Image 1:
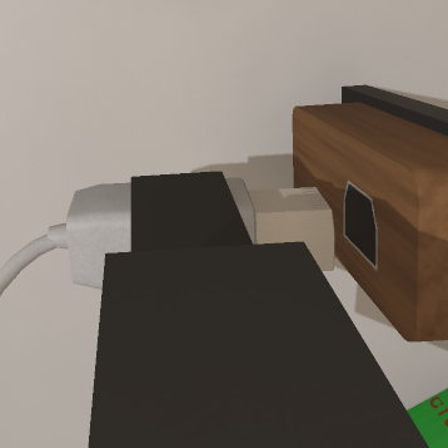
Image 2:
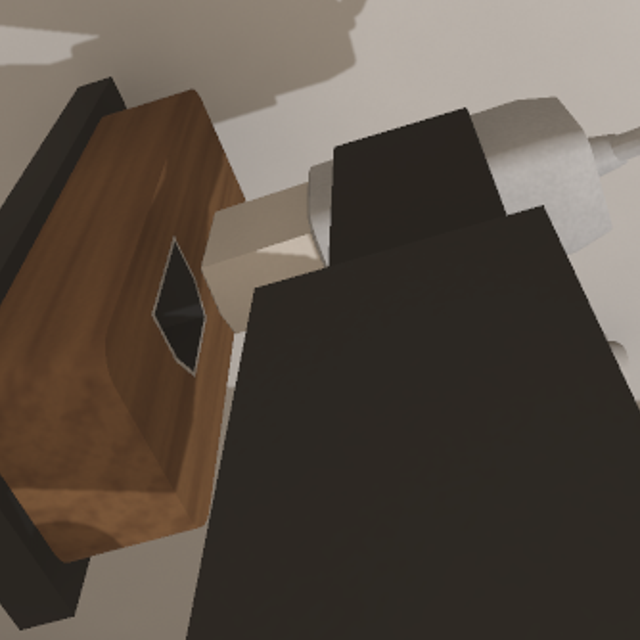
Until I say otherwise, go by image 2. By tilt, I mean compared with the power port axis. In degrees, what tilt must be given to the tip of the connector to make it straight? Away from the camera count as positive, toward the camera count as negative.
+2°

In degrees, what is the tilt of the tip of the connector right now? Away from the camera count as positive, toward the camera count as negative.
-2°

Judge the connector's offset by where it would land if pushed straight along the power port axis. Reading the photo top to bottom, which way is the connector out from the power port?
Toward the top

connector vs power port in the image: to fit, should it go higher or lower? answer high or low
low

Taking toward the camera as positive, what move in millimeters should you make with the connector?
1 mm

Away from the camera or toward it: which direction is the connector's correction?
Toward the camera.
